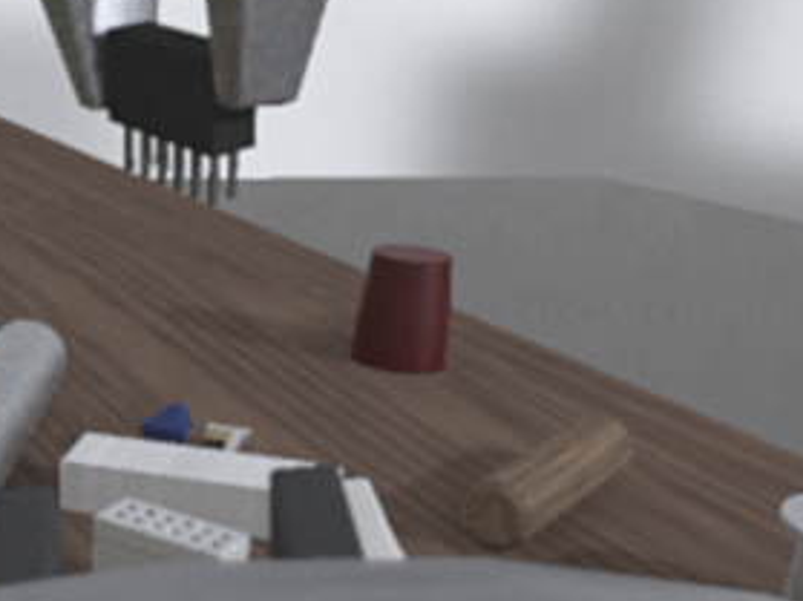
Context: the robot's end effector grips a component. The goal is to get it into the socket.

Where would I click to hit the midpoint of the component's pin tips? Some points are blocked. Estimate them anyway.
(179, 183)
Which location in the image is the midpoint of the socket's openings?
(171, 524)
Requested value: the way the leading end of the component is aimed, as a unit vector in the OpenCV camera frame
[-0.01, 0.85, 0.52]
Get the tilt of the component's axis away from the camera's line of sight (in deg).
70
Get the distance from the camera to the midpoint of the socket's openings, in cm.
26.3 cm
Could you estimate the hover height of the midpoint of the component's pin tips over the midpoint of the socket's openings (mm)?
78.0
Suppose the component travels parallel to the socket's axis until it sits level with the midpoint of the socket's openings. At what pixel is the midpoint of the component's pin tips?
(159, 531)
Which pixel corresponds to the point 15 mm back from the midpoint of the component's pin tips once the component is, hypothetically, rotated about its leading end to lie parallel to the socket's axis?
(183, 107)
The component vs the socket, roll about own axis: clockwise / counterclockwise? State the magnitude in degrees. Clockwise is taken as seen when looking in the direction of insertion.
17° clockwise
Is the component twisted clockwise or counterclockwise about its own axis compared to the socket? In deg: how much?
17° clockwise
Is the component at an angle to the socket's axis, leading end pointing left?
No
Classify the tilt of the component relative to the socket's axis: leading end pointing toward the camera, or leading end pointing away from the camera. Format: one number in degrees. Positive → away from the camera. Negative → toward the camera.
11
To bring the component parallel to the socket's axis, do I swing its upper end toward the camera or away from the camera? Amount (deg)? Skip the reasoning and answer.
11° away
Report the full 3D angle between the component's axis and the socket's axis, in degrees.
12
